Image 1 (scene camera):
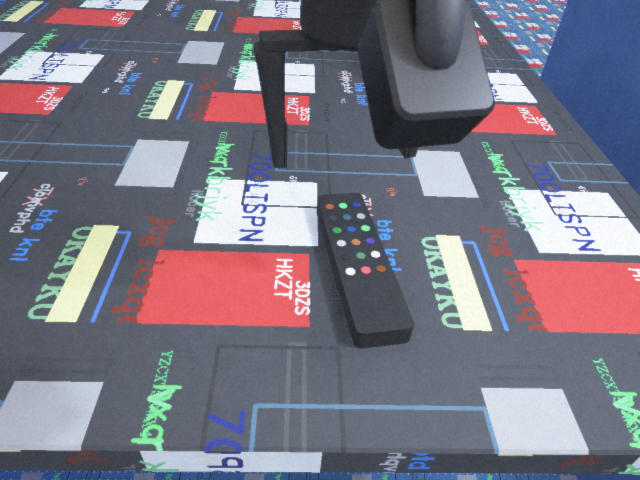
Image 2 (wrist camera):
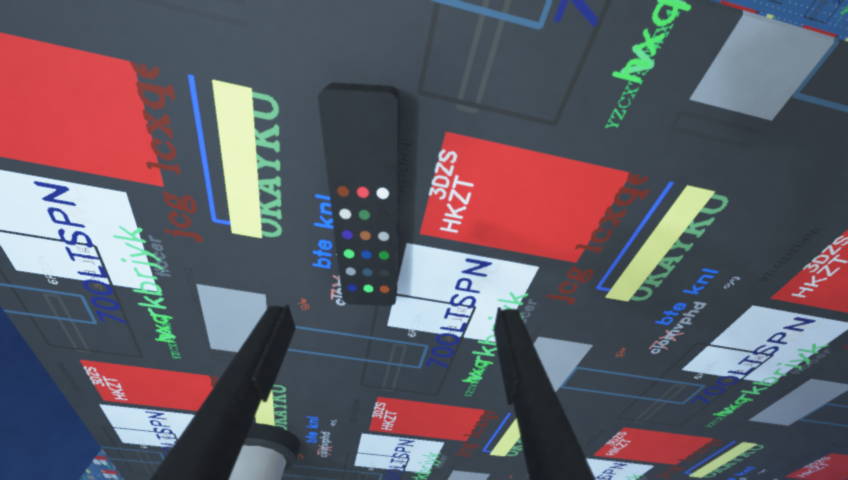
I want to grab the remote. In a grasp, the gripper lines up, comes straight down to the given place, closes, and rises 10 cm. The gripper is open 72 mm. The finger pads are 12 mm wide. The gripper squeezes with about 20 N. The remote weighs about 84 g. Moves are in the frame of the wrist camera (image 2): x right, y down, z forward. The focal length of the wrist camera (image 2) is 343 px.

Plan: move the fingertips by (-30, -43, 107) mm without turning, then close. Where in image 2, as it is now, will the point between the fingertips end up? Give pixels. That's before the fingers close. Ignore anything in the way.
(362, 216)

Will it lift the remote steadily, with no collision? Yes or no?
Yes

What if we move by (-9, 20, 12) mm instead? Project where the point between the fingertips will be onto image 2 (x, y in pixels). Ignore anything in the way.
(372, 360)

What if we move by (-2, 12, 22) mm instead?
(393, 333)

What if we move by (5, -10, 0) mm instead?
(409, 289)
